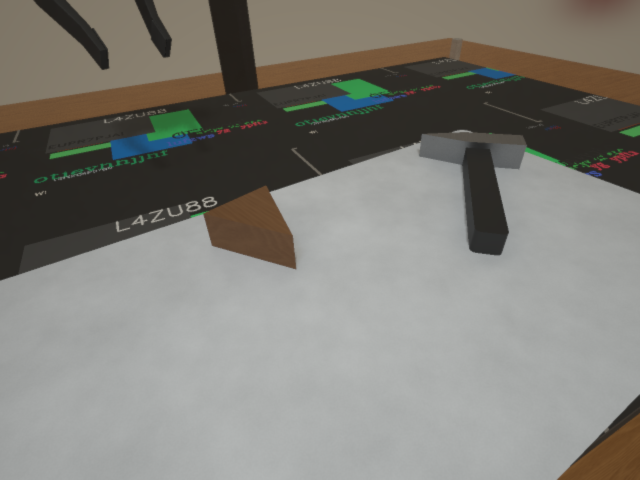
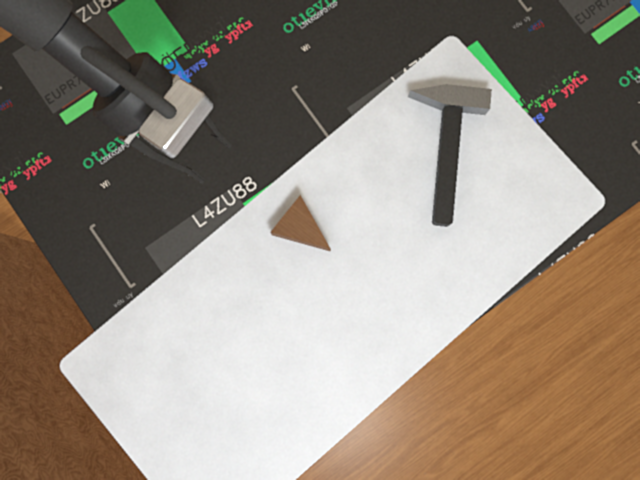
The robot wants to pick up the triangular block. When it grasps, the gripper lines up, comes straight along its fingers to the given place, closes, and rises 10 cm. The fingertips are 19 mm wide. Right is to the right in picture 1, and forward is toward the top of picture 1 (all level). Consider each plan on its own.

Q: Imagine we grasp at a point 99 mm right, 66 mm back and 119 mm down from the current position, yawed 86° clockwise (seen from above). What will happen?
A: A finger hits the triangular block on the way in.

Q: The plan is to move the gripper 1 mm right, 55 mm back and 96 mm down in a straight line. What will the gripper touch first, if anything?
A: Nothing

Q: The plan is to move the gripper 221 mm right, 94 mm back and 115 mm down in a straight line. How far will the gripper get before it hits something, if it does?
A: All the way

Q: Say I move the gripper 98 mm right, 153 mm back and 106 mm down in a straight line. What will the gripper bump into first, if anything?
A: Nothing
